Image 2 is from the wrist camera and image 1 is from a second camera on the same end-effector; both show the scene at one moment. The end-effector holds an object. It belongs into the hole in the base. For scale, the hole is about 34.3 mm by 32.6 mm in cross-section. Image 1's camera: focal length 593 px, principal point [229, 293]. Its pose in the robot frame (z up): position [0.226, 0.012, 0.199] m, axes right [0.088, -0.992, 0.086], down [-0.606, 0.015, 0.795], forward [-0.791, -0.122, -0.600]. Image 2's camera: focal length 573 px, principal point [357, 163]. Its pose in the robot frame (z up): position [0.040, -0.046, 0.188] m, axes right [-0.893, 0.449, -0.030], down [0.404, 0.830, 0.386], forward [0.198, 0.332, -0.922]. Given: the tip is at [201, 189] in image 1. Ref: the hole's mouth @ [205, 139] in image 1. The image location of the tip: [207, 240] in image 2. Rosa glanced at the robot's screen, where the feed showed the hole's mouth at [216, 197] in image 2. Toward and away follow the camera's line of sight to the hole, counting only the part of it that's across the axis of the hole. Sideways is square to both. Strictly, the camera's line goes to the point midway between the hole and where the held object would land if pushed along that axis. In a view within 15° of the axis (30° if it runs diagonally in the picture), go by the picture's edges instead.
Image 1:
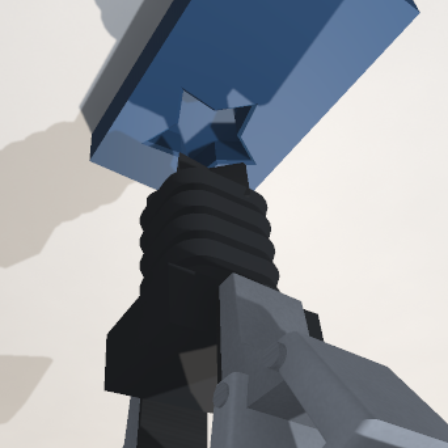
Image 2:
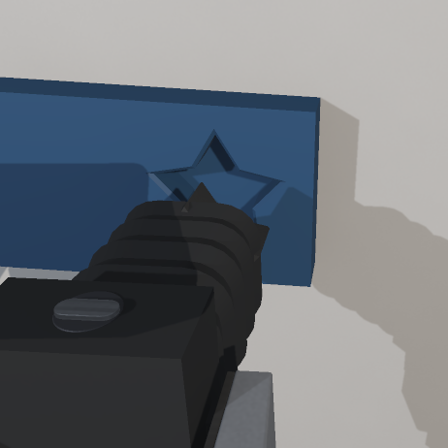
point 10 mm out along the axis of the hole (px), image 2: [206, 215]
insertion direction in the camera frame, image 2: [0.03, -0.39, 0.92]
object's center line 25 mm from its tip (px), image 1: [206, 254]
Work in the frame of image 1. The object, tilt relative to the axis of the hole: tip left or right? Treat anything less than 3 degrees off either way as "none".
none
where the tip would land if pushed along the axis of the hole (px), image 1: [197, 144]
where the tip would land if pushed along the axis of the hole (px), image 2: [228, 202]
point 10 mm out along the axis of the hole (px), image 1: [207, 160]
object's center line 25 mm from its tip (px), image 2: [173, 304]
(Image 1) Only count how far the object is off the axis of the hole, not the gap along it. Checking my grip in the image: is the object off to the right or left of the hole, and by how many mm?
Left, 2.7 mm
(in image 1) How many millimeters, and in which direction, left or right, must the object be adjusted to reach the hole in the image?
2.7 mm, right
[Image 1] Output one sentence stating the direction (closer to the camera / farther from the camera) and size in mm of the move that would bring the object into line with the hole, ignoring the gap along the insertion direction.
Move it 1.8 mm closer to the camera.
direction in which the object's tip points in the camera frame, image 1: [-0.09, -0.80, 0.60]
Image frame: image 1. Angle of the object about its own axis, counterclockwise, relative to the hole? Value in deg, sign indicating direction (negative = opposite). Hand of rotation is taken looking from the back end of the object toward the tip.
1
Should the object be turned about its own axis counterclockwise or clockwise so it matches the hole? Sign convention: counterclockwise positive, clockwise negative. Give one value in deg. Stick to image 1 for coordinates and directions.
-1
